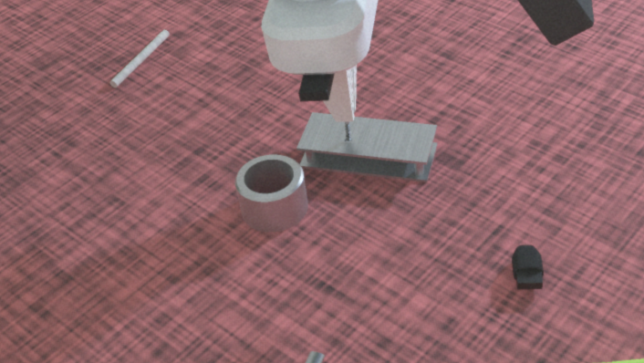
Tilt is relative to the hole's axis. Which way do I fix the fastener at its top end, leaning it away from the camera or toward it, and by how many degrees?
Toward the camera, 9°
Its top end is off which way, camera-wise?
Away from the camera.
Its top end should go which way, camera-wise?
Toward the camera.
